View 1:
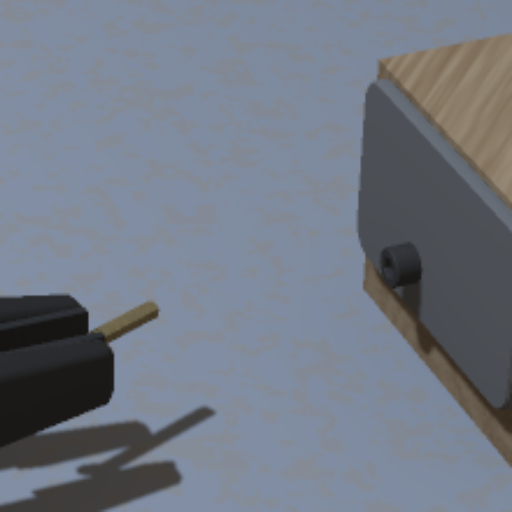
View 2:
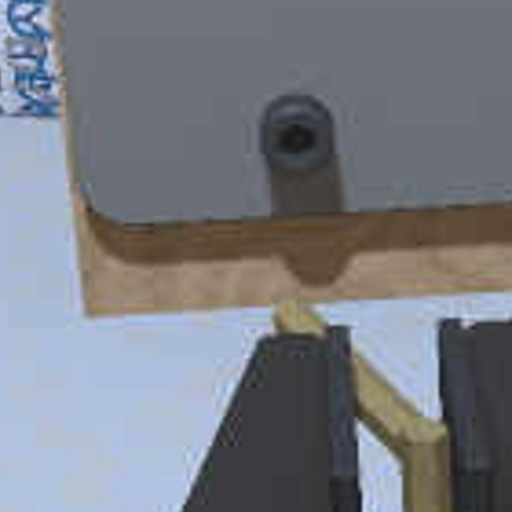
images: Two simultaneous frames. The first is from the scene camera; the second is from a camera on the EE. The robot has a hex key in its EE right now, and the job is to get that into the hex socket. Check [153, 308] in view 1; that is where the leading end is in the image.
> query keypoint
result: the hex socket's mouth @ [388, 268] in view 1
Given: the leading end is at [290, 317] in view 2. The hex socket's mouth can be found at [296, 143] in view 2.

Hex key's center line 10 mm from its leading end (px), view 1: [121, 325]
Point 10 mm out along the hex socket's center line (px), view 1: [349, 276]
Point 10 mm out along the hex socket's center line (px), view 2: [297, 171]
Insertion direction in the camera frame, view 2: [-0.08, -0.39, 0.92]
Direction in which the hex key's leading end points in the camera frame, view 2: [-0.44, -0.34, 0.83]
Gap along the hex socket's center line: 58 mm
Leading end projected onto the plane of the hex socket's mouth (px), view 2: [288, 125]
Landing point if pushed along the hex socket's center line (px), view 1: [387, 256]

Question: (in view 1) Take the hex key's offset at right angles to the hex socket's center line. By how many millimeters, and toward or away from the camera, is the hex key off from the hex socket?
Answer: 1 mm toward the camera.

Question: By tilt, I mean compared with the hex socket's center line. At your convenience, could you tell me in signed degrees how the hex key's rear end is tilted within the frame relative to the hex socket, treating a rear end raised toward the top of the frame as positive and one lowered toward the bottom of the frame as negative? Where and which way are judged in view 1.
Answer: -12°

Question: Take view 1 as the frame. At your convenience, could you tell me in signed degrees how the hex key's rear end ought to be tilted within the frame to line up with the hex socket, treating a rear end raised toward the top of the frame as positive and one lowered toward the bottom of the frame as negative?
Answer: +12°

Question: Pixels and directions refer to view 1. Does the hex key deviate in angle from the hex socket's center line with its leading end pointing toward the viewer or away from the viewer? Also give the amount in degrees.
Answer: Away, 18°

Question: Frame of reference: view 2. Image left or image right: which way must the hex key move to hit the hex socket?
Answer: Image right

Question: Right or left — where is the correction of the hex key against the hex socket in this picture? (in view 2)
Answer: Right

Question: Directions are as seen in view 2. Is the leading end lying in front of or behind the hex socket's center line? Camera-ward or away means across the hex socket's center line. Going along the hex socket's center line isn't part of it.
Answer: In front

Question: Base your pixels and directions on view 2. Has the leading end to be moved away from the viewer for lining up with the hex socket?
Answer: Yes

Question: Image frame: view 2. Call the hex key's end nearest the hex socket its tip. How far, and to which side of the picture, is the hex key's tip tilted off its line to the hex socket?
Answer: 21° to the left

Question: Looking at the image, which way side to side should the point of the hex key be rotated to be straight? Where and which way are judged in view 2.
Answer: Right
